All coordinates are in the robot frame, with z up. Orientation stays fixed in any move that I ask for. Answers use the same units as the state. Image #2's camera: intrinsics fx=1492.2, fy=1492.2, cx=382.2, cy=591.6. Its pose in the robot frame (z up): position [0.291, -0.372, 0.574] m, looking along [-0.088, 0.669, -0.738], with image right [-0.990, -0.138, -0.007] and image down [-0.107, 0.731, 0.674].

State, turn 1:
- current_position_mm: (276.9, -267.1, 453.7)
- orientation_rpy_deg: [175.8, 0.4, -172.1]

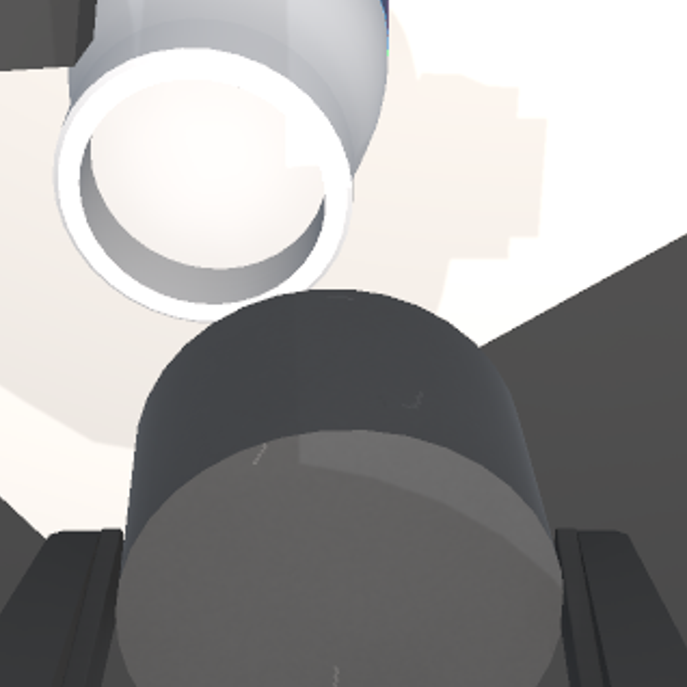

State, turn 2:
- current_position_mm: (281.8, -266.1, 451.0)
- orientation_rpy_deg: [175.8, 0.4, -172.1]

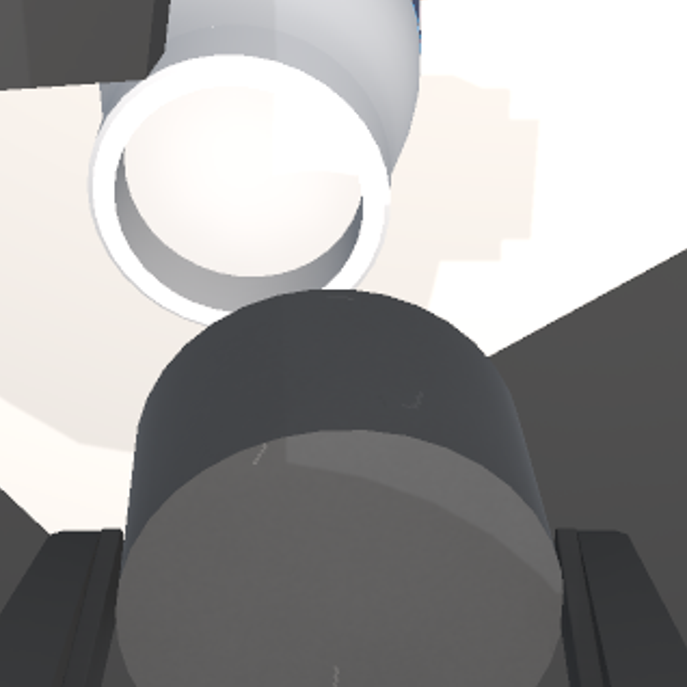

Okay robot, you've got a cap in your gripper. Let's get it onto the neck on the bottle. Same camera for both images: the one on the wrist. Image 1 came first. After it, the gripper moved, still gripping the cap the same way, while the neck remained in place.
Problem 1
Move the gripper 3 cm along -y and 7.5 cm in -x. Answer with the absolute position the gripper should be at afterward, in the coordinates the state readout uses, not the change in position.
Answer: (206.8, -296.1, 451.0)

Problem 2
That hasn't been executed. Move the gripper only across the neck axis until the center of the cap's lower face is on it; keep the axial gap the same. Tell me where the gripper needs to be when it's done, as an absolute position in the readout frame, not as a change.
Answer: (296.5, -278.1, 451.0)

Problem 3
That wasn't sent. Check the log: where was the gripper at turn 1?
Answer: (276.9, -267.1, 453.7)
